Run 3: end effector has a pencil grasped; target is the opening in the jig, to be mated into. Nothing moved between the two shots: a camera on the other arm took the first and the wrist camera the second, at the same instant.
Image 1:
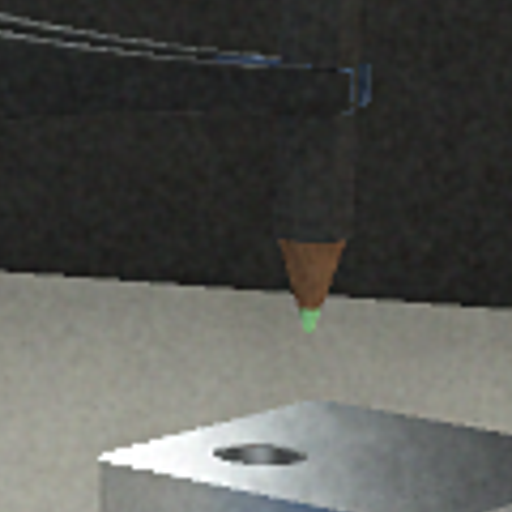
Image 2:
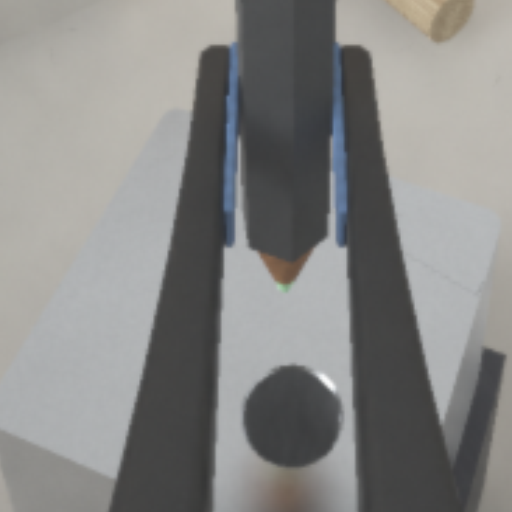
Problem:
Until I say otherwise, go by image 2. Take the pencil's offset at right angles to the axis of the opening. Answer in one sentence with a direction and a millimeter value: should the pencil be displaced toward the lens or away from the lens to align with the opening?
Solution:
It should be displaced 6 mm toward the lens.

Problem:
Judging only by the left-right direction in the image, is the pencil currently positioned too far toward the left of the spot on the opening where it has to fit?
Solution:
Yes

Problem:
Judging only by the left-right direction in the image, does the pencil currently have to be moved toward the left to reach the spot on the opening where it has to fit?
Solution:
No
